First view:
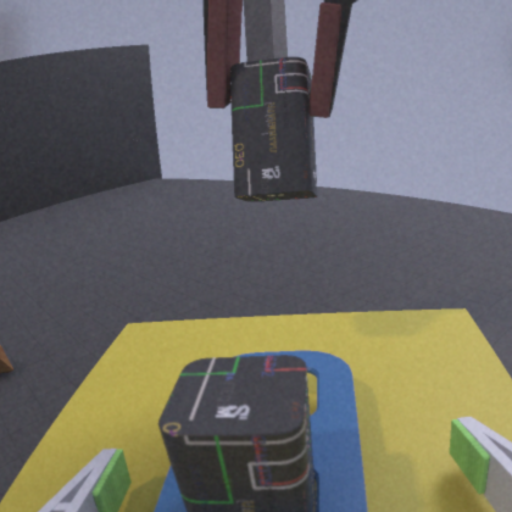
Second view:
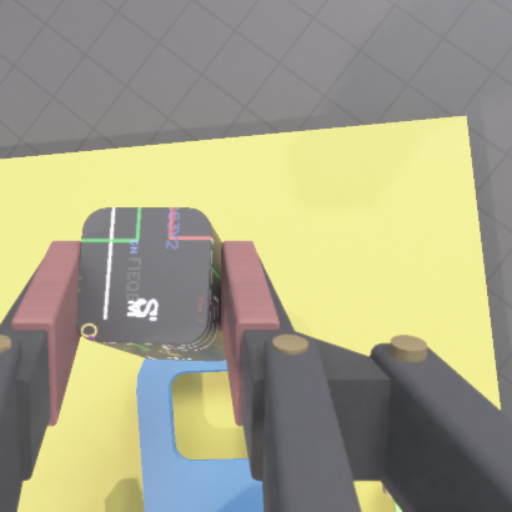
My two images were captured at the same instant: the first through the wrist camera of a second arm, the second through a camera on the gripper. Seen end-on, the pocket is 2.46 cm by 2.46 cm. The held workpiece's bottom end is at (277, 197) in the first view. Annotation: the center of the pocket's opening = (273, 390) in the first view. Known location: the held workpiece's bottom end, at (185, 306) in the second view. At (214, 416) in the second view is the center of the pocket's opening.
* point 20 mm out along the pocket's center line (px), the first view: (266, 327)
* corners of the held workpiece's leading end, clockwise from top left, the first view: (231, 197), (311, 191), (318, 197), (250, 202)
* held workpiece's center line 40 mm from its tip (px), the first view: (272, 79)
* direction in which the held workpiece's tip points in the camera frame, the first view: [0.05, 0.97, 0.23]
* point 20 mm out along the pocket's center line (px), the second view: (205, 438)
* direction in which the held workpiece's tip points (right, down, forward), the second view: [0.19, 0.34, 0.92]
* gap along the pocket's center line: 48 mm
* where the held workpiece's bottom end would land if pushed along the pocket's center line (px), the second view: (211, 283)
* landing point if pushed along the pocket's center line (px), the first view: (288, 331)

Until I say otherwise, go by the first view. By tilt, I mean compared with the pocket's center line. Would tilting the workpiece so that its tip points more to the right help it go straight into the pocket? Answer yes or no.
yes

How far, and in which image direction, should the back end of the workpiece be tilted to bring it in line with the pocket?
2° to the left

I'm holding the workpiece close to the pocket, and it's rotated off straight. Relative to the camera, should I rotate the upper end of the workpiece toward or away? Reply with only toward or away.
toward

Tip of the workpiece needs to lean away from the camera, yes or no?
Yes

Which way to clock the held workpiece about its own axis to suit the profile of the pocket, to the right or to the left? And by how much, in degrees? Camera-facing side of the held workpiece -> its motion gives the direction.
right, 5°

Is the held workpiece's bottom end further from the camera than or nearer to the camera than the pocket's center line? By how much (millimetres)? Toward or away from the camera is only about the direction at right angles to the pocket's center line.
further, 37 mm

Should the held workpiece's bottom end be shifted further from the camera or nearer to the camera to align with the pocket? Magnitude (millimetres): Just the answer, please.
nearer, 37 mm

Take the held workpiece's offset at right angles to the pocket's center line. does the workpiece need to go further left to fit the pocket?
yes

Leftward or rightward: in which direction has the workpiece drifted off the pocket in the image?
Rightward
